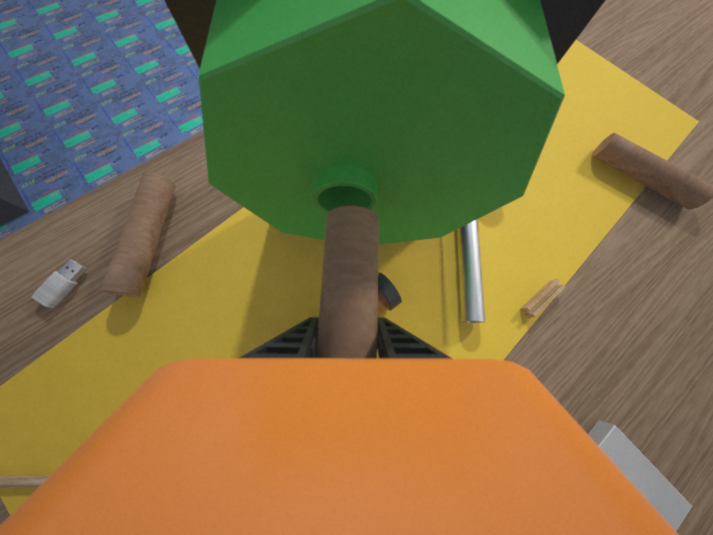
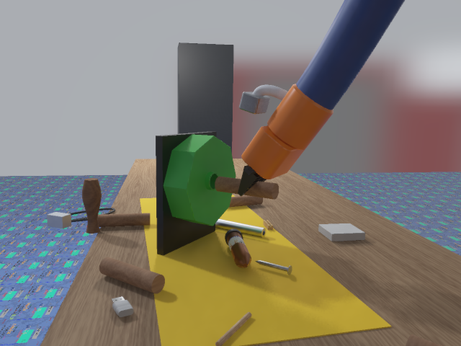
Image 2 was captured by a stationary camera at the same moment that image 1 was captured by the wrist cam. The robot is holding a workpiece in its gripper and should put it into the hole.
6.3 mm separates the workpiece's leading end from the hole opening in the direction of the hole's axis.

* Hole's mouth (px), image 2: (214, 181)
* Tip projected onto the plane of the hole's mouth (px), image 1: (353, 205)
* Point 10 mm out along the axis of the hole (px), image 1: (344, 222)
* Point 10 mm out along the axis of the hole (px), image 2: (219, 181)
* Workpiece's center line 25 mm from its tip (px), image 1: (350, 275)
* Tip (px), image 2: (218, 183)
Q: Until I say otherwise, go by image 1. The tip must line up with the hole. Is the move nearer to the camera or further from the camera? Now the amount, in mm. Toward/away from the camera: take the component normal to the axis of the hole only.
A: Nearer, 4 mm
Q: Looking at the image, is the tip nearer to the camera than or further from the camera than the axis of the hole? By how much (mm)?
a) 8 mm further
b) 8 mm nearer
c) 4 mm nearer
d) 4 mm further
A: d
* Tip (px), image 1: (352, 219)
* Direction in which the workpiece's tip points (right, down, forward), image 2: [-0.85, -0.10, 0.52]
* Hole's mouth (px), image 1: (344, 201)
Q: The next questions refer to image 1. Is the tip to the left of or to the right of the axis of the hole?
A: Right
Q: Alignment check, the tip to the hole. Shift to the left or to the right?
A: Left
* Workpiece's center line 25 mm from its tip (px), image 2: (233, 185)
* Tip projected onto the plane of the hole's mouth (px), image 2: (215, 183)
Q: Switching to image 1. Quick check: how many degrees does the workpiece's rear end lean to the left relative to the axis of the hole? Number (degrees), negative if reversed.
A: 1
